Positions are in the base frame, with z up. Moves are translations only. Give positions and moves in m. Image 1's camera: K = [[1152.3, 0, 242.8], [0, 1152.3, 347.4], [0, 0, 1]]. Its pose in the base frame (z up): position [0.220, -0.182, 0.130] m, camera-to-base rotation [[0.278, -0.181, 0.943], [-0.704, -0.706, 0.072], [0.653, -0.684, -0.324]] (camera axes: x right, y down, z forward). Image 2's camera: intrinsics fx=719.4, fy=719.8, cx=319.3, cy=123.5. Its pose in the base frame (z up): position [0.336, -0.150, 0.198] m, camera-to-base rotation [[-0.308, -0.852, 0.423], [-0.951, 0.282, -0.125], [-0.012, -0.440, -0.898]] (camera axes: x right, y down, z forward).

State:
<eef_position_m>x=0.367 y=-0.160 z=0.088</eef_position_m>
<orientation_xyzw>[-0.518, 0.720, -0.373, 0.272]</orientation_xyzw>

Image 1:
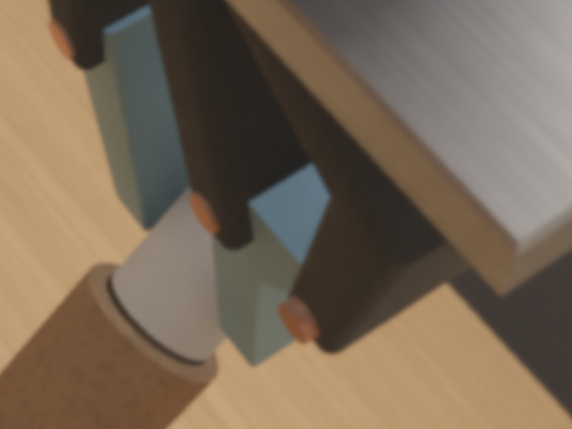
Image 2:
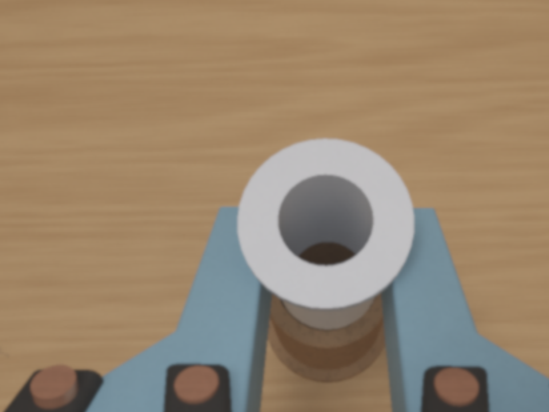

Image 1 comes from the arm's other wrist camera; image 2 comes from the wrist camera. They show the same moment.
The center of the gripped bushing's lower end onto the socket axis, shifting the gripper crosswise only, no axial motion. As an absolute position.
x=0.367 y=-0.160 z=0.088

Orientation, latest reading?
[-0.518, 0.720, -0.373, 0.272]
